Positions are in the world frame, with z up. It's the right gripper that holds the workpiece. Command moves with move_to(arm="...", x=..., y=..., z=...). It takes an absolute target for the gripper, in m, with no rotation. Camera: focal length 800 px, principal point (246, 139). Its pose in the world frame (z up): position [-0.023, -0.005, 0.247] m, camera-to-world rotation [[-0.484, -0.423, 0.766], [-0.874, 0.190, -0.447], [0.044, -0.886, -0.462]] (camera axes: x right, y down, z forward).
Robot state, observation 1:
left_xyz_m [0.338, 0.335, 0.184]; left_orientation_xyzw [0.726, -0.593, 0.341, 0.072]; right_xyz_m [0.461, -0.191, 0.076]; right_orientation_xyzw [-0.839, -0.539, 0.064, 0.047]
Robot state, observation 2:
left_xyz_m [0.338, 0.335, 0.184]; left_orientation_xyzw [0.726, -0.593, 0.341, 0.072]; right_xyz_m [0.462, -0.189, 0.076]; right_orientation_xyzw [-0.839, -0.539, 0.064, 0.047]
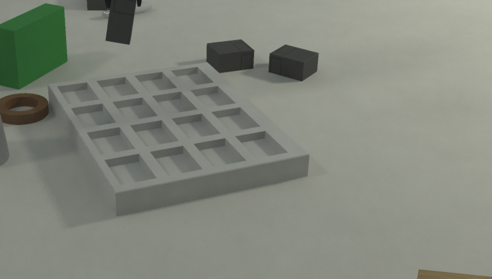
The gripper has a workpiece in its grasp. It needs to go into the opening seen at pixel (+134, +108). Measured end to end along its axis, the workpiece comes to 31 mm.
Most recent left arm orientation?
[0.726, -0.593, 0.341, 0.072]

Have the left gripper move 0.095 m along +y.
move_to(arm="left", x=0.338, y=0.430, z=0.184)
